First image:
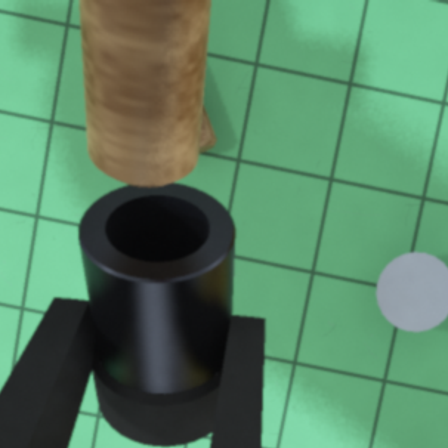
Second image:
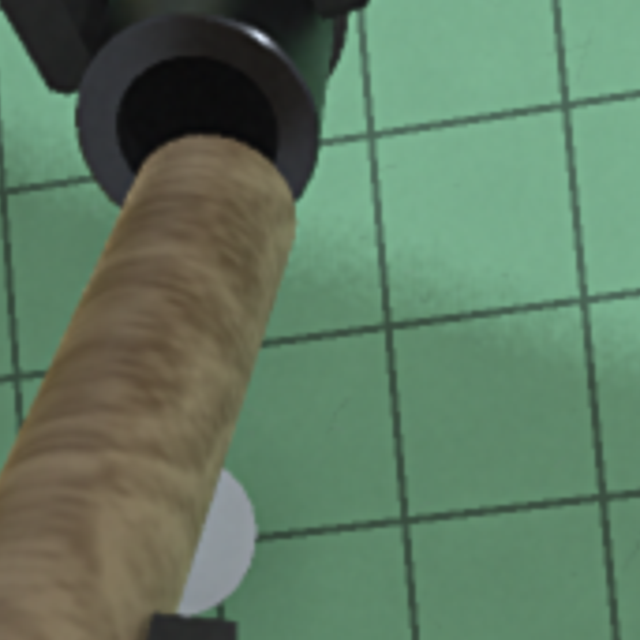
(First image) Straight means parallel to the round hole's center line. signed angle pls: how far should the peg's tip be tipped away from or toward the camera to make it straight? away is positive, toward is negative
-3°
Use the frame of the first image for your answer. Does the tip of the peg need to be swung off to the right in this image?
Yes.
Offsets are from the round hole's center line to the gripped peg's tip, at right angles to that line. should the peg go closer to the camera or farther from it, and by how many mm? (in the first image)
closer to the camera, 3.2 mm
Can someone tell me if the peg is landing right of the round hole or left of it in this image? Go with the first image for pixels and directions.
It's landing left of it.
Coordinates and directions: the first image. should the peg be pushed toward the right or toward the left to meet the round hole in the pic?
toward the right
